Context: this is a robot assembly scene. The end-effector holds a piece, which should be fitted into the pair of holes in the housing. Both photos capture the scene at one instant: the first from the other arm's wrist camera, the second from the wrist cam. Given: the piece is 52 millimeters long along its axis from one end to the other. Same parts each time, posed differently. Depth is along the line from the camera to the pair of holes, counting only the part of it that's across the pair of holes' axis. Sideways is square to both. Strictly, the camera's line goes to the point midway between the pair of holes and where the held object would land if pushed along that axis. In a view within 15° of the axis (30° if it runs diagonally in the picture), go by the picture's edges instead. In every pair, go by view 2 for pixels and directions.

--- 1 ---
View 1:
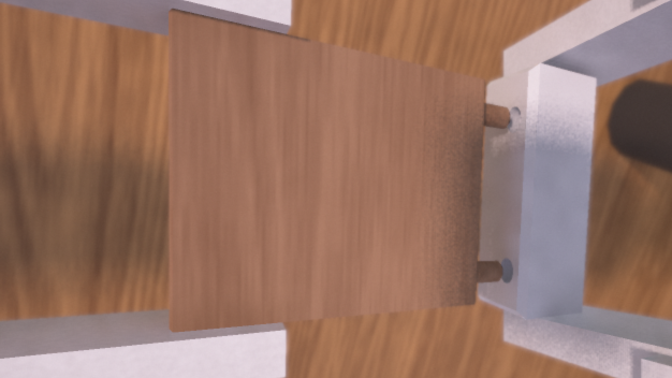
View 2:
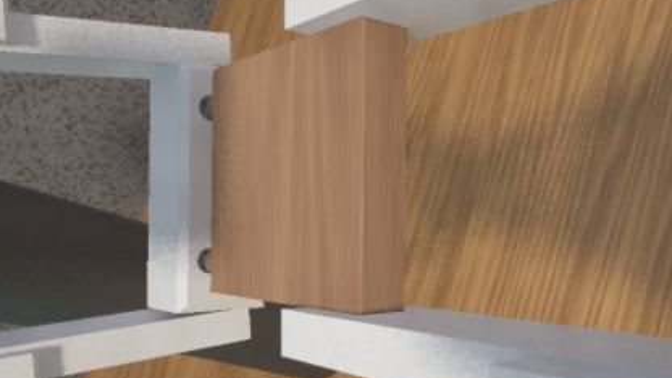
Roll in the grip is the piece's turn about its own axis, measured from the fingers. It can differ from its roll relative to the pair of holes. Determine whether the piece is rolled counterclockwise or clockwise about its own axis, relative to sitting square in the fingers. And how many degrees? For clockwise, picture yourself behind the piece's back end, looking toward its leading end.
0°

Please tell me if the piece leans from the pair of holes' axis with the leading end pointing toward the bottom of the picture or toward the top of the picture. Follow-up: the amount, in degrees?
0°

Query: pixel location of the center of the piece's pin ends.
(214, 183)

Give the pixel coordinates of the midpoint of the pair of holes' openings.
(210, 184)

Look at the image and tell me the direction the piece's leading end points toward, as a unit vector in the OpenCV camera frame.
[-0.64, 0.01, 0.77]

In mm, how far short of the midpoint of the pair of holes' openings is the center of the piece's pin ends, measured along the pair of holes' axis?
1.7 mm

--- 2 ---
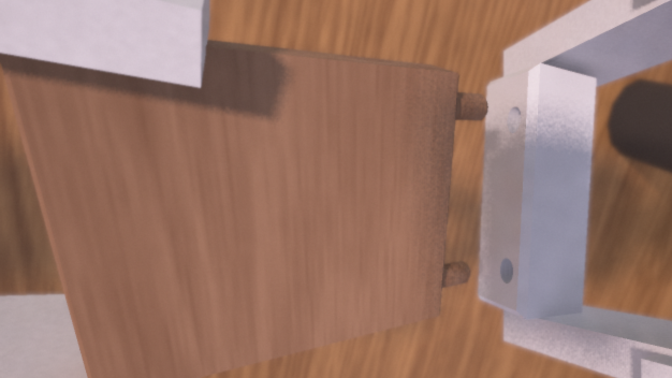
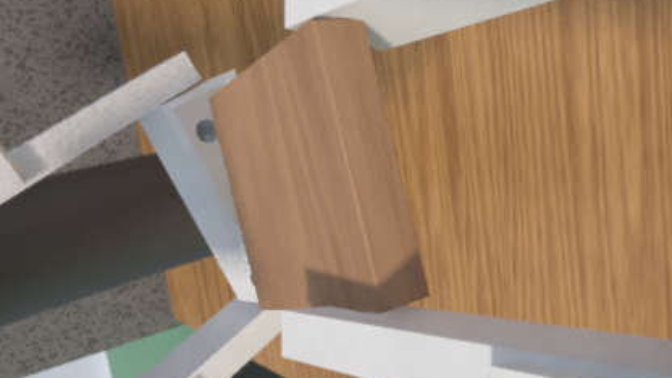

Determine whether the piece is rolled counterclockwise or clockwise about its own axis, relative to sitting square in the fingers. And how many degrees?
Counterclockwise, 13°

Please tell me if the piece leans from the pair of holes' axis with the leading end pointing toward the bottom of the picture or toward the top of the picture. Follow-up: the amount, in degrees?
Down, 5°

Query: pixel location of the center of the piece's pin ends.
(241, 204)

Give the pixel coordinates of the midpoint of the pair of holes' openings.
(240, 193)

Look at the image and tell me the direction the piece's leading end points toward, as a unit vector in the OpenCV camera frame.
[-0.52, 0.10, 0.85]

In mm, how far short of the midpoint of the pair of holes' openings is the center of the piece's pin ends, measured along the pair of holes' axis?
11.5 mm

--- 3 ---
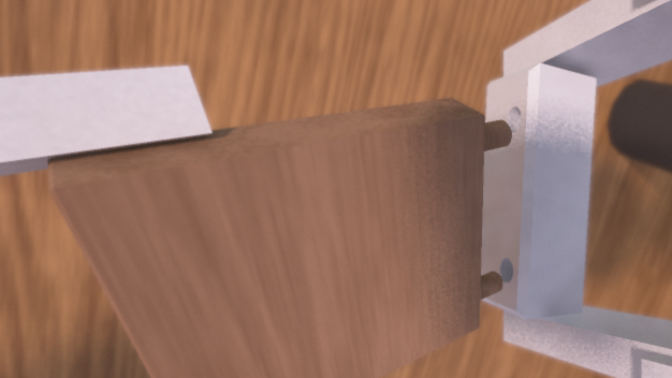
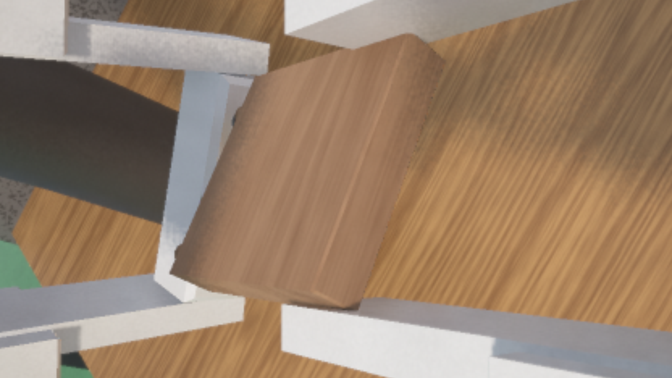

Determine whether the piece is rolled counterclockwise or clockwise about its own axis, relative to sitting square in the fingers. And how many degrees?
Clockwise, 24°

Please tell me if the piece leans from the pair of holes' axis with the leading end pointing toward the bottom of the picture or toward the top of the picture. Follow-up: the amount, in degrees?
Down, 15°

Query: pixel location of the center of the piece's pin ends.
(214, 183)

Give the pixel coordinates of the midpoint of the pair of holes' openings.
(230, 192)

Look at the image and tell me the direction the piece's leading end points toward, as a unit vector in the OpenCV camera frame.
[-0.64, 0.01, 0.77]

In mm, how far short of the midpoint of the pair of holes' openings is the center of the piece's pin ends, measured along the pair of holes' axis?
6.7 mm

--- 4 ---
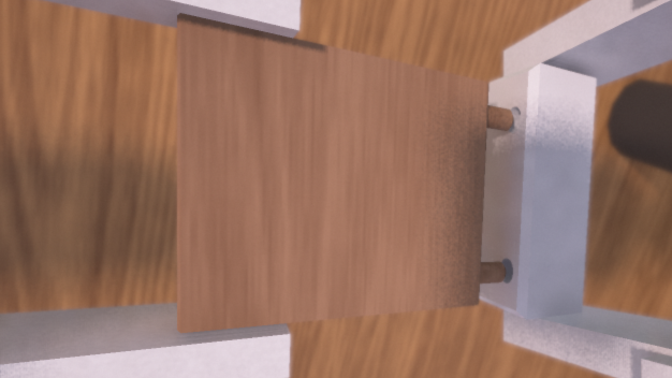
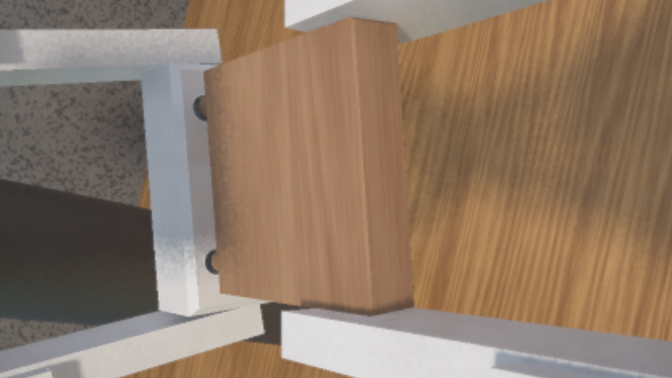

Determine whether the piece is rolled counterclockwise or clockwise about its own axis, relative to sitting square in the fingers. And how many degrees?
Counterclockwise, 5°

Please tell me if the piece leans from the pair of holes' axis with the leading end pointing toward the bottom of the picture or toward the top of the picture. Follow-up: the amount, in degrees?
0°

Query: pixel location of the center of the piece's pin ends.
(214, 183)

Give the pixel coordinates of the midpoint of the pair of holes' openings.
(211, 185)

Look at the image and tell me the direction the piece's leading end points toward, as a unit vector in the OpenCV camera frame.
[-0.64, 0.00, 0.77]

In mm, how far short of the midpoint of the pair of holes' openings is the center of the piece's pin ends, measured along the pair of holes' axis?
0.9 mm

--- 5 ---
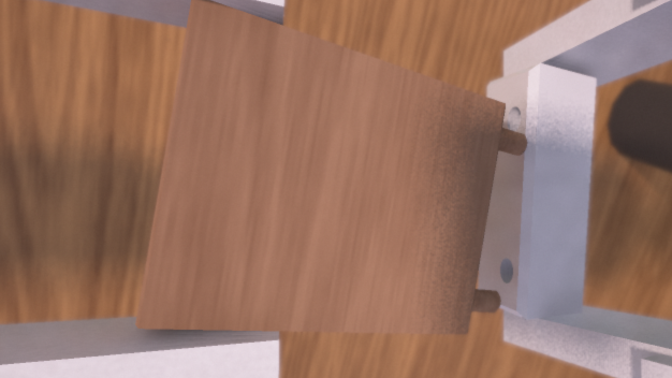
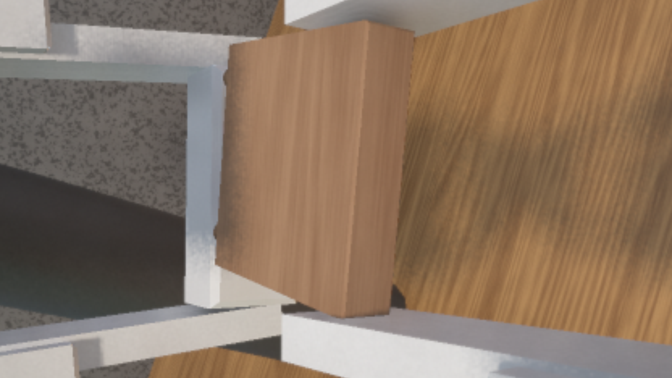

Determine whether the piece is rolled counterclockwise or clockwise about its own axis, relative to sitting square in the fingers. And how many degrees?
0°

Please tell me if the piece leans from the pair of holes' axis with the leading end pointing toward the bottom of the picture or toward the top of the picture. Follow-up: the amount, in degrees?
Up, 8°

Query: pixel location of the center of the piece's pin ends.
(226, 155)

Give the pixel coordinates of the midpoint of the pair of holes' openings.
(242, 184)

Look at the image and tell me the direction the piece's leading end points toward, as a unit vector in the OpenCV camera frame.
[-0.59, -0.13, 0.80]

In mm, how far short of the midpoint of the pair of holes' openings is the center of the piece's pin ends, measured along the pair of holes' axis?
2.4 mm
